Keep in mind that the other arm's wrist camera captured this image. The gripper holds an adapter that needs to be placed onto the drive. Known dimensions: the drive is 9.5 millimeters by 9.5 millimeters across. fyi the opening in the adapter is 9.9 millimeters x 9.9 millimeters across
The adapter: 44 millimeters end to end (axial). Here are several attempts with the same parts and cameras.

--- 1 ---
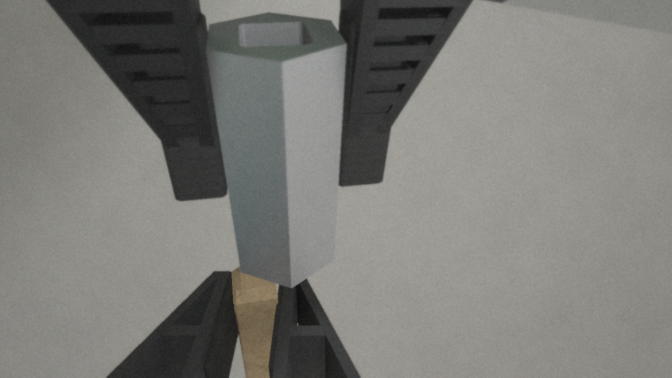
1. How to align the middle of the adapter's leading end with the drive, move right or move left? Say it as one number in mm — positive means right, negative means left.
-7.2

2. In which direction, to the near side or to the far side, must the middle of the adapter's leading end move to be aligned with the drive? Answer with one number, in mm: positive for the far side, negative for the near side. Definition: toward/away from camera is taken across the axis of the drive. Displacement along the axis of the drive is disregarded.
-0.4

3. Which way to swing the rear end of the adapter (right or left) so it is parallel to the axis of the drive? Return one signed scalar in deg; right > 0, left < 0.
1

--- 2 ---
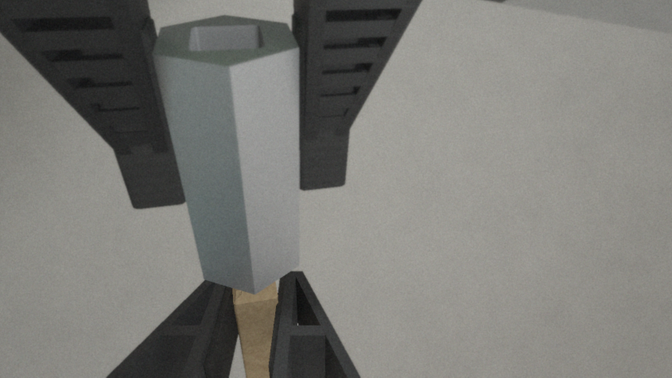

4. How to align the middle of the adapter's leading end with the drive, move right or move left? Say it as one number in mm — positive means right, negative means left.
0.0

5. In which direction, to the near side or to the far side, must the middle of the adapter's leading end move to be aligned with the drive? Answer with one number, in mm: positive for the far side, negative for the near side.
0.0

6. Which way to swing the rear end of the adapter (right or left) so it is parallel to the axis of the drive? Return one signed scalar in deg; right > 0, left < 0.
0

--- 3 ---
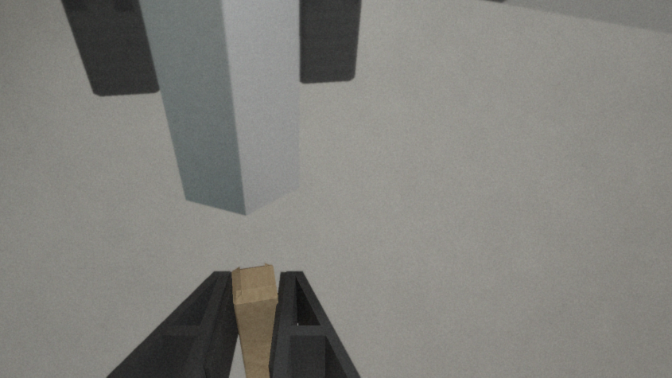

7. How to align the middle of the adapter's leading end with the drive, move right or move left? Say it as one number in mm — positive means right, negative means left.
0.0

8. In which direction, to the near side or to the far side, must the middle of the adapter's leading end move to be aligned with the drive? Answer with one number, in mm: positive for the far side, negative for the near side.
0.0

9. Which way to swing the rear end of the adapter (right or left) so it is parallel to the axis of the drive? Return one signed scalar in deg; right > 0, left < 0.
0

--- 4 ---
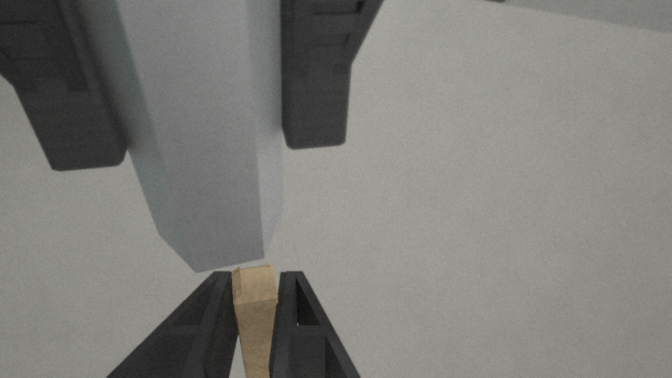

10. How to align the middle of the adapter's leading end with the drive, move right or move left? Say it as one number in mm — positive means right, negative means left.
4.3

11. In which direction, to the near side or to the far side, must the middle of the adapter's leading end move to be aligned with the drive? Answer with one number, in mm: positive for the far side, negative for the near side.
4.6

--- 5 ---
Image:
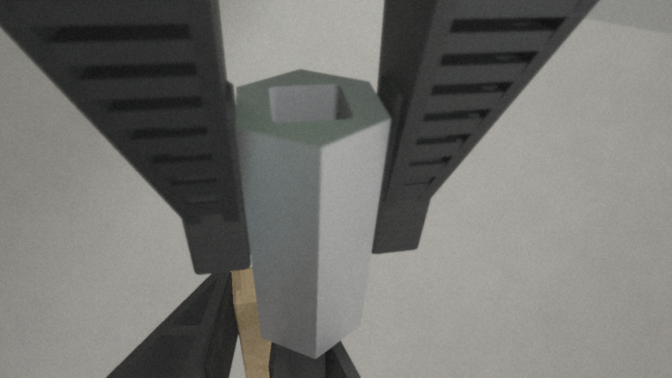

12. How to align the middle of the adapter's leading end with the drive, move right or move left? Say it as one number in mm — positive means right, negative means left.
-10.9

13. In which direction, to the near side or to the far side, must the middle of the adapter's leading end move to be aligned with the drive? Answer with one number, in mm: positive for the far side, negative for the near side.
11.0

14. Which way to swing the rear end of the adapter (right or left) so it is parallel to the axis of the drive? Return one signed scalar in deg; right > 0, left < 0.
0

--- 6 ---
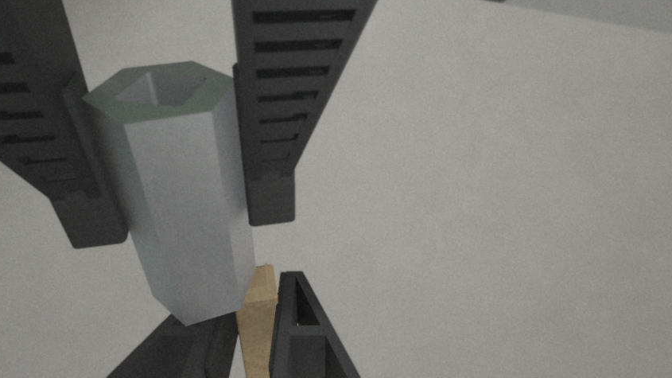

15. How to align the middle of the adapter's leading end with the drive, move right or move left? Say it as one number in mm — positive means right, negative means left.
9.8

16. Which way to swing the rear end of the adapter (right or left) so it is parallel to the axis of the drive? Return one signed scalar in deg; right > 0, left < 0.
0

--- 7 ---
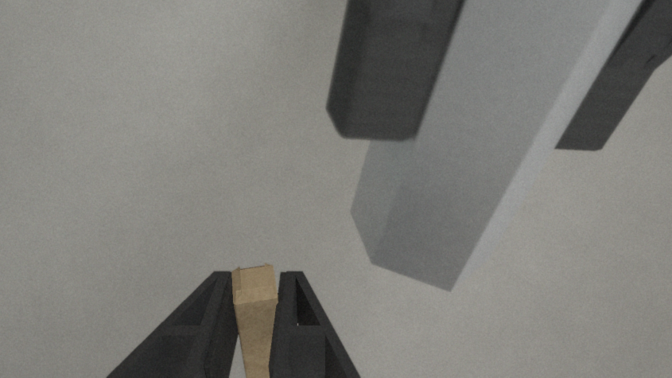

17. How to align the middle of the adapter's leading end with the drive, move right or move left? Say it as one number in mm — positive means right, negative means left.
-28.9

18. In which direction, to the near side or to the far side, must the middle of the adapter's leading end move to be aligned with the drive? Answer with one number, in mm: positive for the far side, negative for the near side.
12.8

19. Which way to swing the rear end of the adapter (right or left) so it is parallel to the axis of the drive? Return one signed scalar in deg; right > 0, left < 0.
-8

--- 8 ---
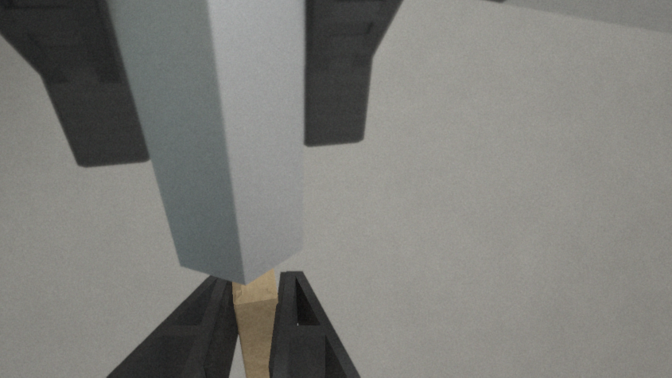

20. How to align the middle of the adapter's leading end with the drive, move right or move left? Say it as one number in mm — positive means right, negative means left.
1.3

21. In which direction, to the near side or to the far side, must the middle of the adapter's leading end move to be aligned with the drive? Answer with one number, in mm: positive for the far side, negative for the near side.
9.7

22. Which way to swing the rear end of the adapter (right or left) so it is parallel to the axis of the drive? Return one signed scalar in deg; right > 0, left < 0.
0
